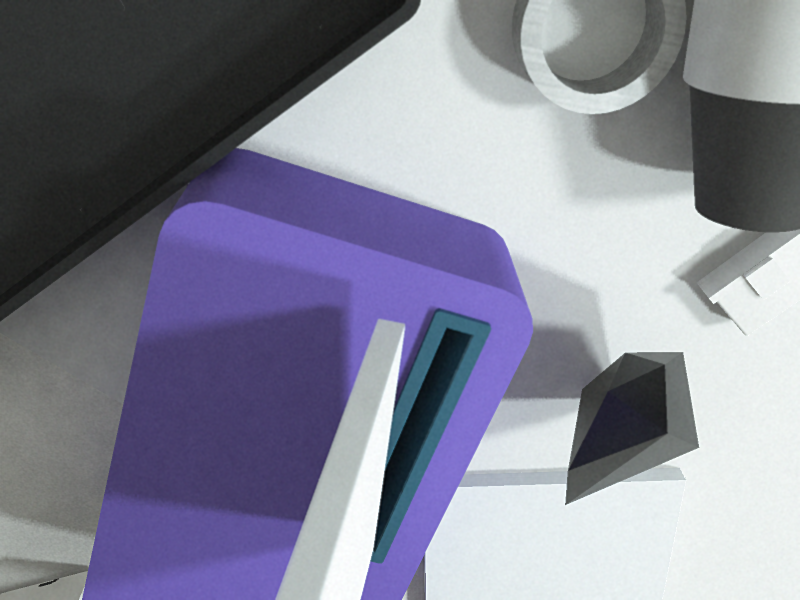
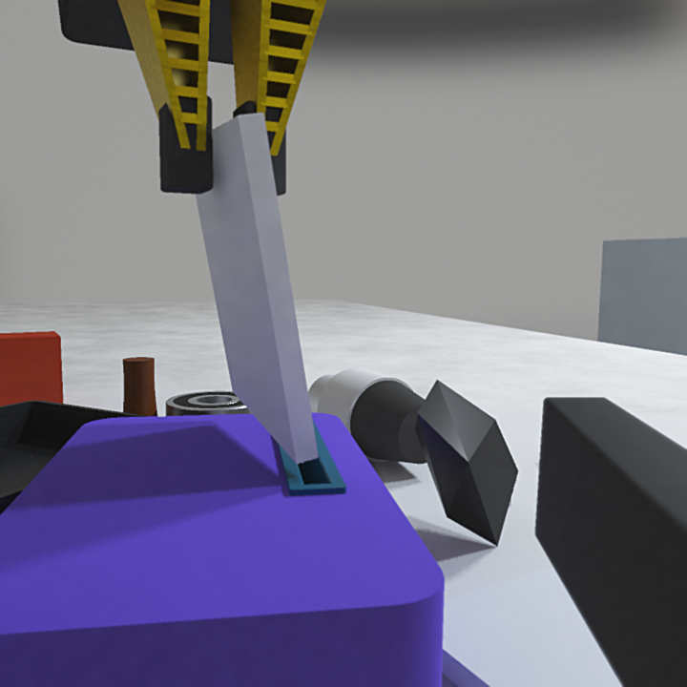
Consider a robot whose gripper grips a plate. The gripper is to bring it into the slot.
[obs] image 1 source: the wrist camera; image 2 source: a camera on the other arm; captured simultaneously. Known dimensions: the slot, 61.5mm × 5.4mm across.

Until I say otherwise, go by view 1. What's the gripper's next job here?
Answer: Swing the plate's tail end 11 deg right and 3 deg to the near side, pivoting on its leading end. Turn it 12 deg clockwise, as seen from its tail end. Move the plate 6.5 mm right and 5.9 mm to the far side. Then push it straight in.
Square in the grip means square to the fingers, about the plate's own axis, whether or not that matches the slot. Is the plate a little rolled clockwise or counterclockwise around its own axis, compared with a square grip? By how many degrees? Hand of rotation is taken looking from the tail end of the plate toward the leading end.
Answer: clockwise, 4 deg
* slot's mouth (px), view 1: (406, 450)
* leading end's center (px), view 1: (375, 445)
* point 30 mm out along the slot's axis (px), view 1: (411, 557)
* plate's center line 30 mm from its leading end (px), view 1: (341, 562)
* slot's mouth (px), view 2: (302, 444)
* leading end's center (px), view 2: (268, 419)
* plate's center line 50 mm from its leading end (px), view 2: (233, 221)
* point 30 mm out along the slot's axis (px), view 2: (302, 325)
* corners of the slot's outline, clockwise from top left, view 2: (282, 416), (300, 416), (329, 483), (304, 484)
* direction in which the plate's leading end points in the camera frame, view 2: [0.14, 0.96, 0.25]
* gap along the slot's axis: 5.6 mm
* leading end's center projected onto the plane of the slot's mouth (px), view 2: (268, 441)
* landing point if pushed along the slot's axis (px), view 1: (375, 428)
